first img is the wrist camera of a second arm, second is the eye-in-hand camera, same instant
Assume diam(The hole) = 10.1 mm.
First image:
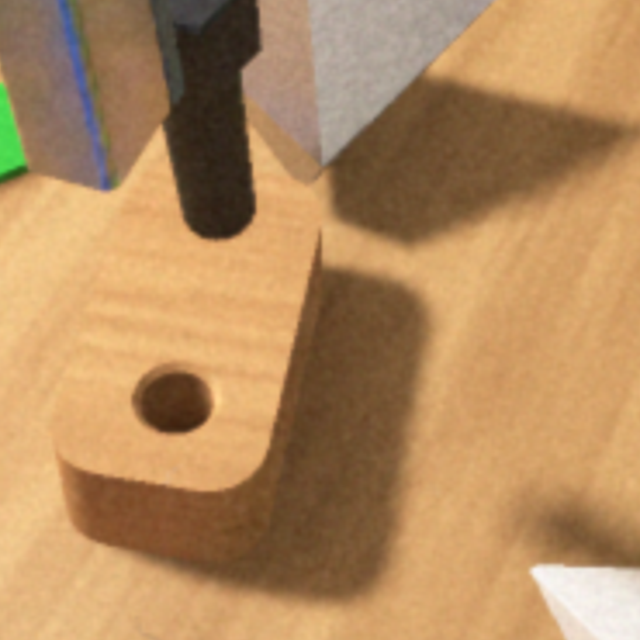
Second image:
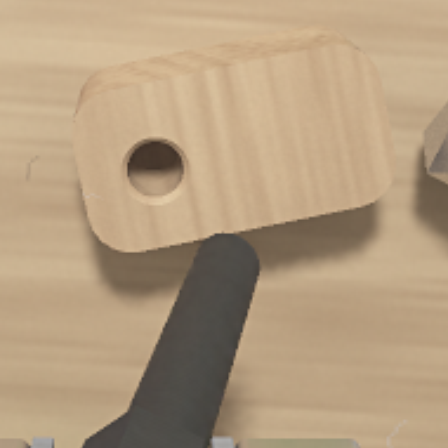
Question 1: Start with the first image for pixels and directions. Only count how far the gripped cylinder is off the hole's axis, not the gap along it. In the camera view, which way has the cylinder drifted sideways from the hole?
To the right
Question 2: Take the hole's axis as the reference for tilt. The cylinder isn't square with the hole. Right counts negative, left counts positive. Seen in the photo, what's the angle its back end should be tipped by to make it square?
-3°
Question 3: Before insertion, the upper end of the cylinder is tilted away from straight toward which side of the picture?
Left
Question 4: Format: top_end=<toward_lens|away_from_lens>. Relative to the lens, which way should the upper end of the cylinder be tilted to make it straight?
top_end=away_from_lens
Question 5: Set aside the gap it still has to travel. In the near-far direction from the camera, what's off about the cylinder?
It's too far from the camera.
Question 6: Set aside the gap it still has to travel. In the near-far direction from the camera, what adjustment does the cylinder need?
Move it nearer the camera.
